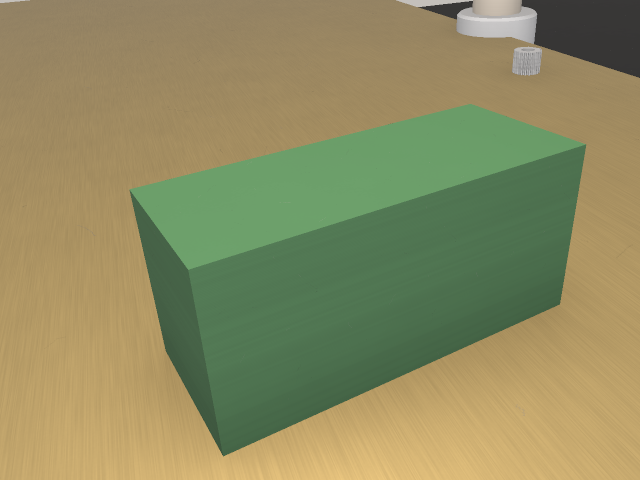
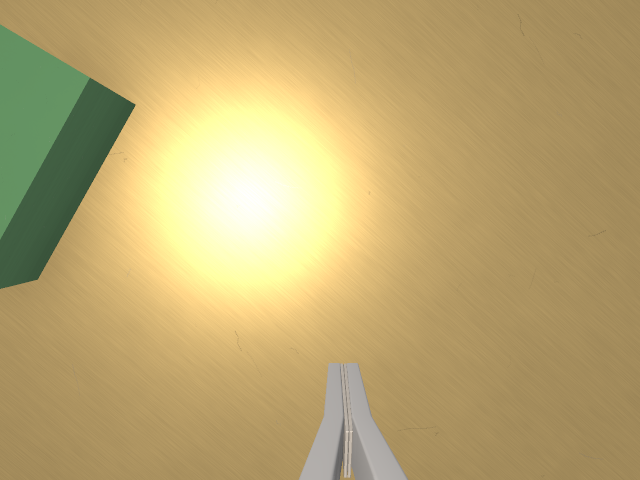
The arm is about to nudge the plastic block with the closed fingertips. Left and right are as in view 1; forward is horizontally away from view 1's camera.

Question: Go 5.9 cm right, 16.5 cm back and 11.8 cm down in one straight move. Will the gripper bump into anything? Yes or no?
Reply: No
